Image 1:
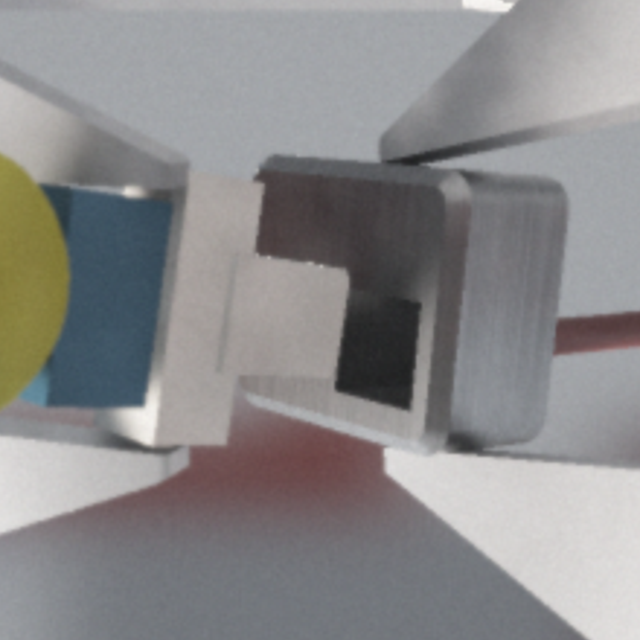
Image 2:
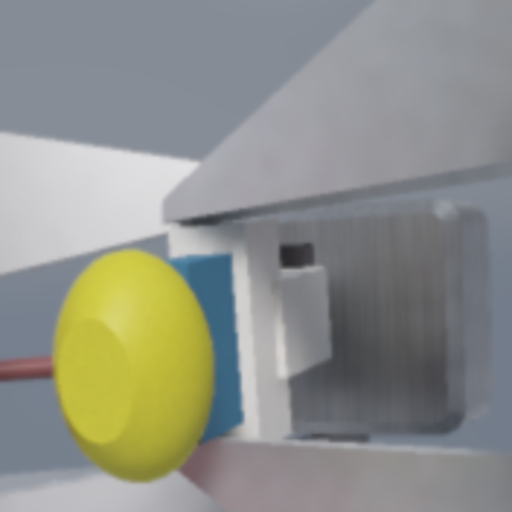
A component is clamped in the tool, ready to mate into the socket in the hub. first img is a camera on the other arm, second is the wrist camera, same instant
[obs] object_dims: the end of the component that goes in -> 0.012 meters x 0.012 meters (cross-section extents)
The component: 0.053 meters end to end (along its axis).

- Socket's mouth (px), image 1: [376, 348]
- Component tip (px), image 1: [311, 316]
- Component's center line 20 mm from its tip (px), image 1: [177, 305]
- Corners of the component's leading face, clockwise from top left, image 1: [287, 268], [349, 279], [336, 367], [275, 352]
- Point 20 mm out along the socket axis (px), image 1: [242, 356]
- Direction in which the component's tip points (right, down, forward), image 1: [0.72, 0.04, 0.70]
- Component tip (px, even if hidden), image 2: [292, 311]
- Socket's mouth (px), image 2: [272, 289]
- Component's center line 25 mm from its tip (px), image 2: [213, 339]
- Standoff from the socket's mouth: 6.0 mm
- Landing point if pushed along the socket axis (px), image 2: [306, 309]
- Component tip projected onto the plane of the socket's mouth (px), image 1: [348, 315]
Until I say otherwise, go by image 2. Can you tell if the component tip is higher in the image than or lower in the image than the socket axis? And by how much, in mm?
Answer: Lower, 3.4 mm
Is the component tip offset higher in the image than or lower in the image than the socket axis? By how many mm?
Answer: Lower, 3.4 mm
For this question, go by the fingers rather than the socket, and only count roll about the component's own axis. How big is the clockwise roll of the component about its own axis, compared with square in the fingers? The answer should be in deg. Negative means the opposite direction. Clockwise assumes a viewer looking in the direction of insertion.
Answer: 0.4
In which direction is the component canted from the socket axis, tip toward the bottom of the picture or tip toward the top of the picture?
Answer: Up
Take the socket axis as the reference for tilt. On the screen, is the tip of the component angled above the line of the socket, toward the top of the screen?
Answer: Yes
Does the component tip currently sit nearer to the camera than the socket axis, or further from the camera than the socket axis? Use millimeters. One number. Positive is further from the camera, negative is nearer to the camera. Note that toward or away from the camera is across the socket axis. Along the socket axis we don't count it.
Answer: -4.7
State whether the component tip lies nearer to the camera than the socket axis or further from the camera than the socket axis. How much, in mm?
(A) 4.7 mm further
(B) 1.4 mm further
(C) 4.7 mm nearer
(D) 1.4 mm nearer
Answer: C
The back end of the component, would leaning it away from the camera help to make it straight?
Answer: No
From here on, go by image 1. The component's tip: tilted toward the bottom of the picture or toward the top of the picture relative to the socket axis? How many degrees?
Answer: Down, 4.6 deg
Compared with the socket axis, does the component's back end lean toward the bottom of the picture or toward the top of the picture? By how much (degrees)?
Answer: Up, 4.6 deg
